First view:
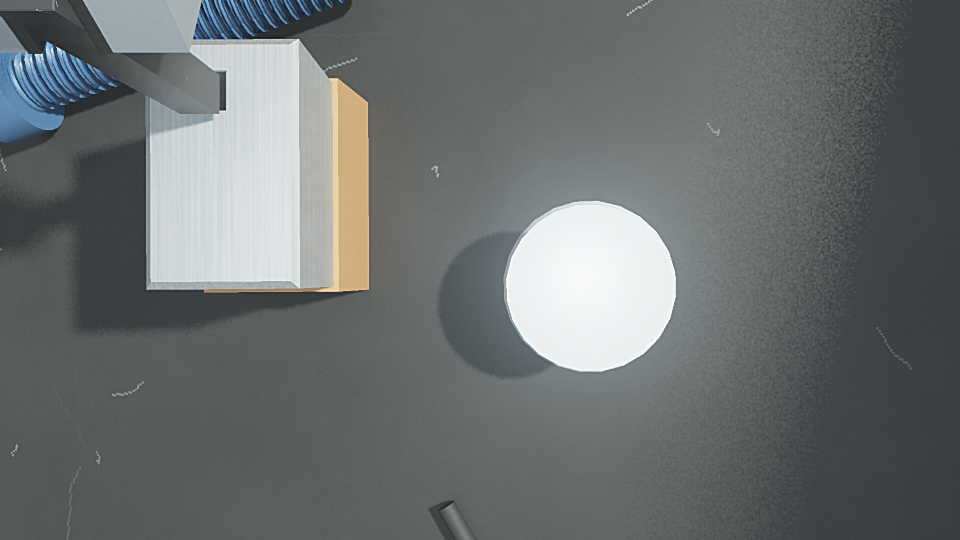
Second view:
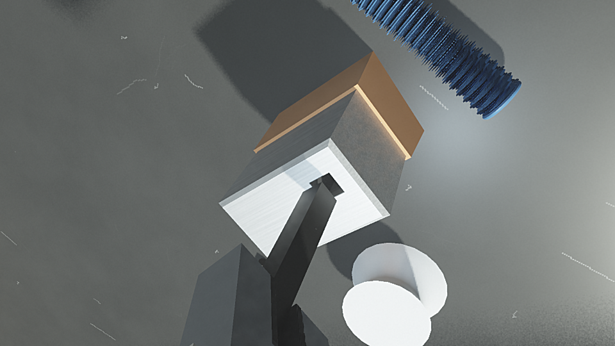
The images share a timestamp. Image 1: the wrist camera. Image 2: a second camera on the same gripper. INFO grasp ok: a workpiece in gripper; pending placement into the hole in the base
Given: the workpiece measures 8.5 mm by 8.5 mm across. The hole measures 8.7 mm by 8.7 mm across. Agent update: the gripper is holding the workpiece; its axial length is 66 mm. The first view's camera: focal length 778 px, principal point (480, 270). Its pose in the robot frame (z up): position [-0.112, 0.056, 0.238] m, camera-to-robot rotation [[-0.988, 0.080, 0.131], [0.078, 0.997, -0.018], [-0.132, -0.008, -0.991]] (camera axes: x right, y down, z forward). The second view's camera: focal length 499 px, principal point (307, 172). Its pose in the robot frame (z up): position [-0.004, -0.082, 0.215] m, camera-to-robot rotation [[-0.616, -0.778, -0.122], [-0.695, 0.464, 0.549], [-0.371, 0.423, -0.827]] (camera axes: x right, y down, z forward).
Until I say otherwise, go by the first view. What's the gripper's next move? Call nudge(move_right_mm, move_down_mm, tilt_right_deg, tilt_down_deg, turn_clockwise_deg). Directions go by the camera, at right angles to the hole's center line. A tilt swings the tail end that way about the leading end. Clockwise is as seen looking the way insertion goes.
nudge(-0.1, -1.8, 0, 0, 0)
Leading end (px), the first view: (200, 94)
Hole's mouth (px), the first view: (205, 90)
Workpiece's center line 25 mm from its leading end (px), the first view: (151, 63)
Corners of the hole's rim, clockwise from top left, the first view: (186, 71), (225, 70), (225, 110), (186, 110)
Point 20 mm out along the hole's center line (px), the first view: (169, 66)
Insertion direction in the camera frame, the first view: [0.00, 0.01, 1.00]
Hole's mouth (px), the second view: (326, 187)
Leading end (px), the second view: (320, 195)
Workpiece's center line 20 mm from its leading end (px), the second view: (302, 232)
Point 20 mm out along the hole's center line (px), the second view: (309, 223)
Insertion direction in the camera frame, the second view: [0.29, -0.53, 0.80]
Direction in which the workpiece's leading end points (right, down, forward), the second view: [0.29, -0.53, 0.80]
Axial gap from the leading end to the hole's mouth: 3.7 mm
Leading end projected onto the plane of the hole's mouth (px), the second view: (323, 189)
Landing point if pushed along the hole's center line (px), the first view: (206, 98)
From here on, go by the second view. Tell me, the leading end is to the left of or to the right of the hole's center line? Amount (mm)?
0.8 mm left
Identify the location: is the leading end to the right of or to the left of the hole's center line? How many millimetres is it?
0.8 mm left
